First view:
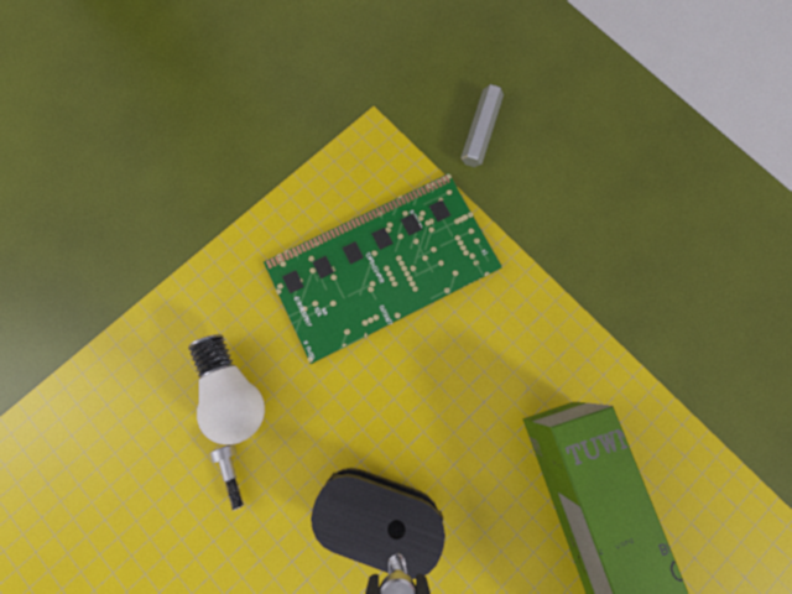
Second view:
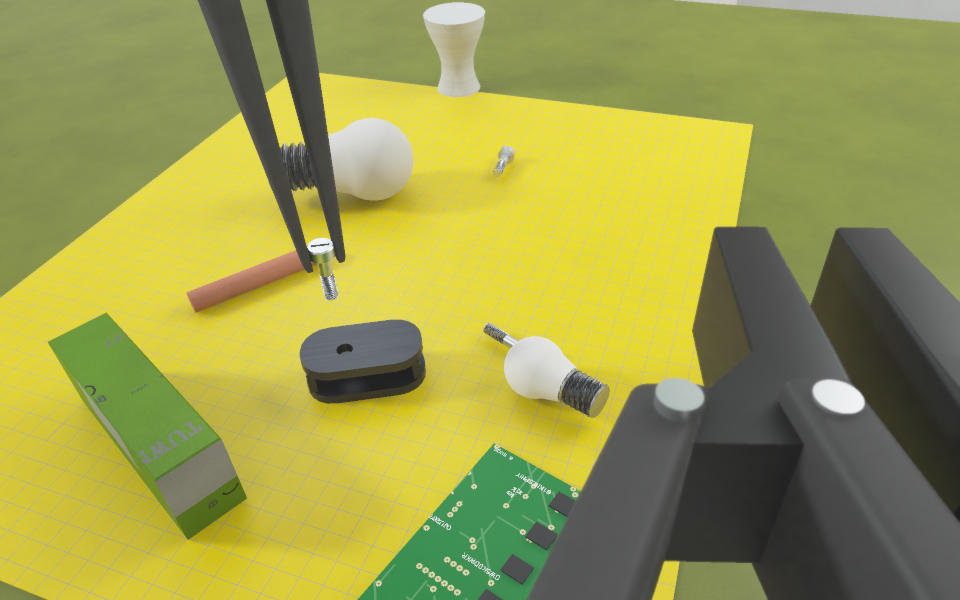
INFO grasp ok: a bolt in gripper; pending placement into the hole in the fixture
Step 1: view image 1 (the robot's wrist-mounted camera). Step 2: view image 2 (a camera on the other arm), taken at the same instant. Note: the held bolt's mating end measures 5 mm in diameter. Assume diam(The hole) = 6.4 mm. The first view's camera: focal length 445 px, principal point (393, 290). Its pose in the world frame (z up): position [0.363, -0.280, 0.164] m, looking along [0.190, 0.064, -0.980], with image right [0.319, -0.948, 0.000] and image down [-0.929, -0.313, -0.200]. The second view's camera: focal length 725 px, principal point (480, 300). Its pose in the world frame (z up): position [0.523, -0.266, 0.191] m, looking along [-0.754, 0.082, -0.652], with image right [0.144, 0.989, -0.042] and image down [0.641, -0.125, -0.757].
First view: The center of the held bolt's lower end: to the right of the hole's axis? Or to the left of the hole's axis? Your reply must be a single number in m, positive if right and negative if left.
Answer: 0.000
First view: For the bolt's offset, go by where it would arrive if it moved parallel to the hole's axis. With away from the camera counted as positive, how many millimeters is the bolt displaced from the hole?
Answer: 1 mm
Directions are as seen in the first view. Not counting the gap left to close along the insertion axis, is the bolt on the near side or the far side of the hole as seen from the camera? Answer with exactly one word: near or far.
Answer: far
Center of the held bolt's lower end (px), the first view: (397, 562)
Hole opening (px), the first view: (396, 529)
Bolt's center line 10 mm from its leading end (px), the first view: (397, 577)
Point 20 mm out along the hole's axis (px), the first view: (396, 551)
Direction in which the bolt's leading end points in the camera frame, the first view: [0.00, 0.20, 0.98]
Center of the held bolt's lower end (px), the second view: (331, 296)
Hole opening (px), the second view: (344, 349)
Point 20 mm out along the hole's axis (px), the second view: (335, 310)
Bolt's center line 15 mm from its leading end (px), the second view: (324, 264)
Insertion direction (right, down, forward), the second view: [0.04, 0.76, 0.65]
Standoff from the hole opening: 0.026 m
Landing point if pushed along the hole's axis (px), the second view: (343, 348)
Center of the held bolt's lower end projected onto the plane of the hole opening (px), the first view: (396, 532)
